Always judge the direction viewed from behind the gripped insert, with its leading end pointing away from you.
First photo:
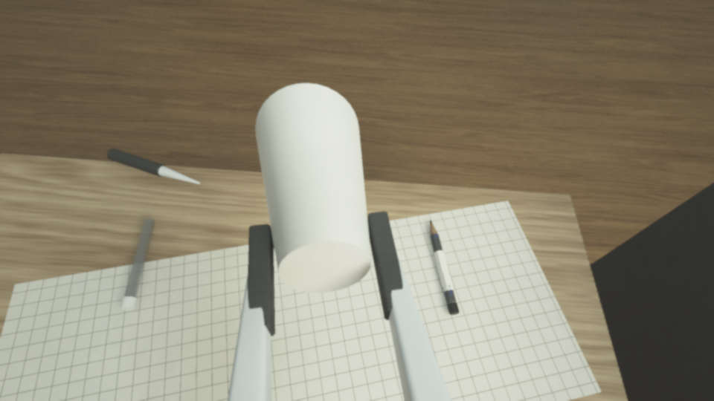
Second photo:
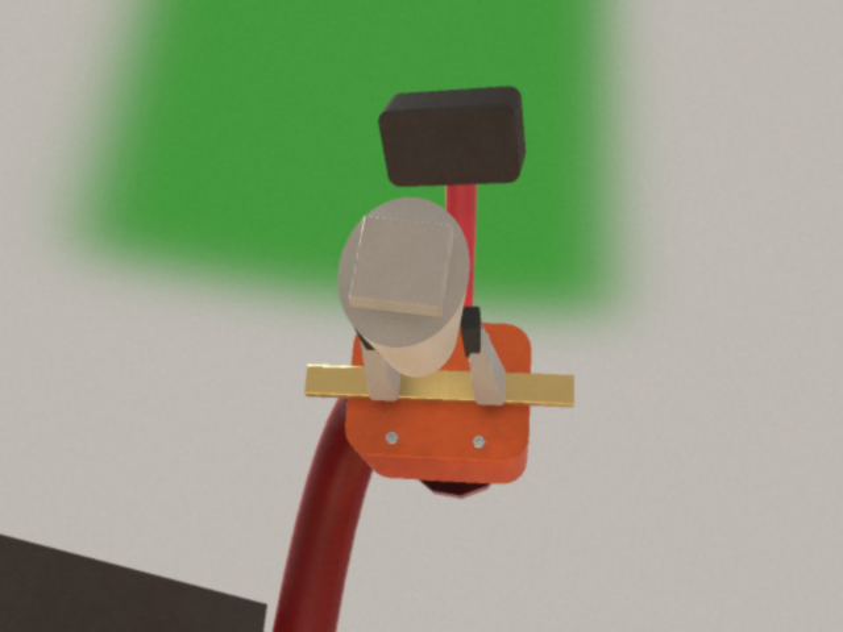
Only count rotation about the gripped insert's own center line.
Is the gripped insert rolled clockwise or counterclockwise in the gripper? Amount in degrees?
5 degrees counterclockwise
